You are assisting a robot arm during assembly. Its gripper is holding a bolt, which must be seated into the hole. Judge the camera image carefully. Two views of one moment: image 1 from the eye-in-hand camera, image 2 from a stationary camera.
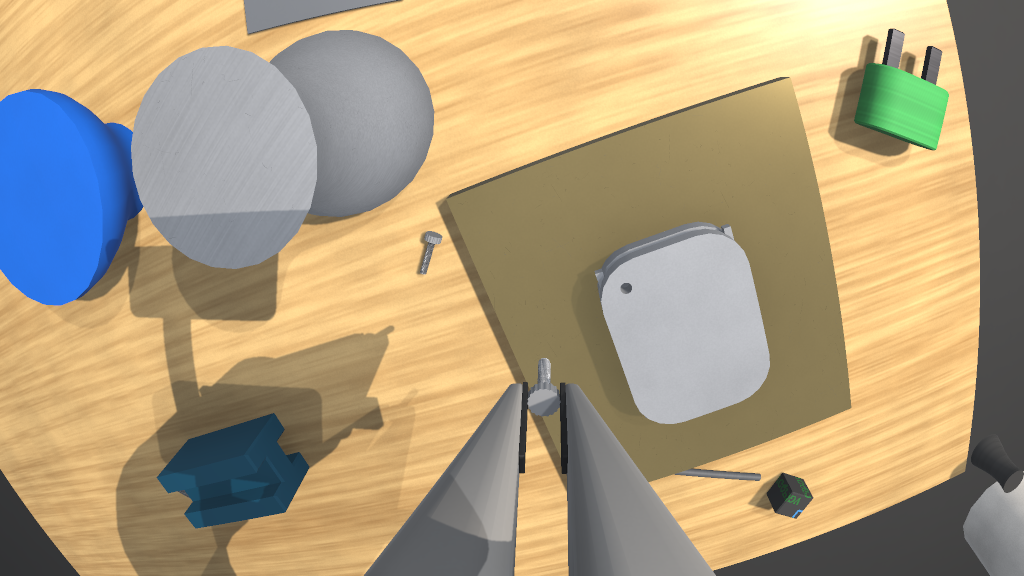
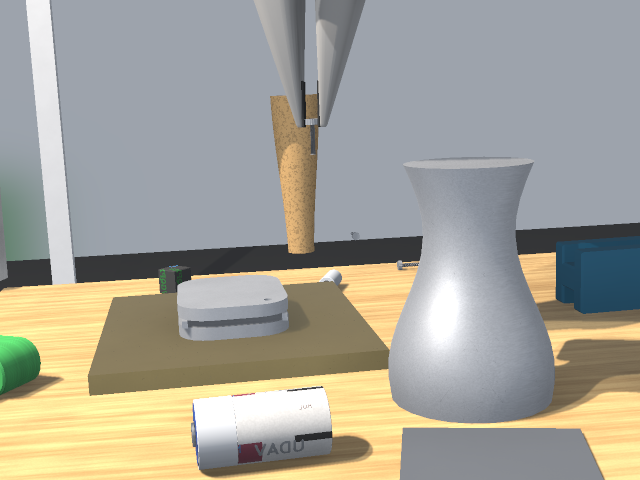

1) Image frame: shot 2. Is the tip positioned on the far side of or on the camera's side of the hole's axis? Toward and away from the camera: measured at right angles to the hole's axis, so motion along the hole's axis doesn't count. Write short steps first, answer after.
Shot 2: tip at (313, 154), hole at (268, 299)
Shot 1: tip at (544, 362), hole at (626, 288)
Let g be the gap along the axis, d the offset away from shot 2's camera, and s the offset to the right in shot 2
s ≈ 27.3 mm
In shot 2 it looks 72.0 mm out along the axis: 0.97 g + 0.23 d - 0.01 s = 72.0
In shot 1 it looks 10.3 mm out along the axis: 0.39 g + 0.91 d - 0.12 s = 10.3
Solving: g = 79.0 mm, d = -18.9 mm
Answer: camera's side

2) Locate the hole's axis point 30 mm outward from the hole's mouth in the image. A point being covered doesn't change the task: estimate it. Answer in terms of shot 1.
(638, 321)

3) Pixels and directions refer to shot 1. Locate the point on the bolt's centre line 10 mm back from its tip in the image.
(544, 384)

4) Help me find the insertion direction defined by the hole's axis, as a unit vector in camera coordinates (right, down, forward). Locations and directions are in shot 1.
[0.05, -0.35, 0.93]

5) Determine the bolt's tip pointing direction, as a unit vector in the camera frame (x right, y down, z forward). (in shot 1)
[0.05, -0.35, 0.93]

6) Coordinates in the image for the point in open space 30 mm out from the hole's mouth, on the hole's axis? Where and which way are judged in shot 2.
(265, 245)

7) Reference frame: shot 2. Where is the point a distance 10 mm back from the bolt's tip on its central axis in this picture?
(312, 134)

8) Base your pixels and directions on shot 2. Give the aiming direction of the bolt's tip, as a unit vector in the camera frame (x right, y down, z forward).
[0.04, 0.98, 0.17]

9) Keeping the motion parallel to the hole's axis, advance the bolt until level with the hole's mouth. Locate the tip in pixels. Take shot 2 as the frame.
(319, 305)

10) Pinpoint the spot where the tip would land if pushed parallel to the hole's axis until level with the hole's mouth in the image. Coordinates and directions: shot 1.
(544, 260)
